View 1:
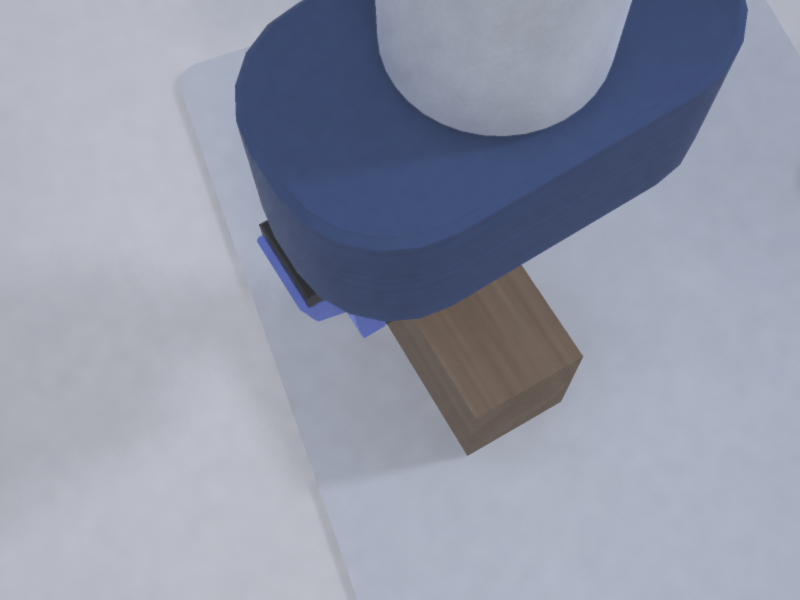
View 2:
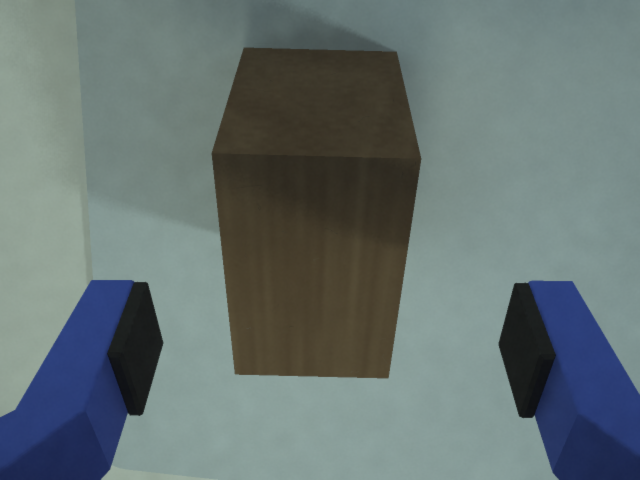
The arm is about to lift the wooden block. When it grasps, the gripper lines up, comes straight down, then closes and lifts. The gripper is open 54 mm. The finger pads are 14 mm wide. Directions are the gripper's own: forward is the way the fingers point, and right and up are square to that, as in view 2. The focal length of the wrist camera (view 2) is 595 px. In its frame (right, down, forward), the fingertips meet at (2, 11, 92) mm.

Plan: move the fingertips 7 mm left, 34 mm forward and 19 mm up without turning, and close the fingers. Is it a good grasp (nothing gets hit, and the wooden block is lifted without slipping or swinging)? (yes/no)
yes

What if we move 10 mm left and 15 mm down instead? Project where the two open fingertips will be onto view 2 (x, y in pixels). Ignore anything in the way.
(117, 373) and (432, 374)
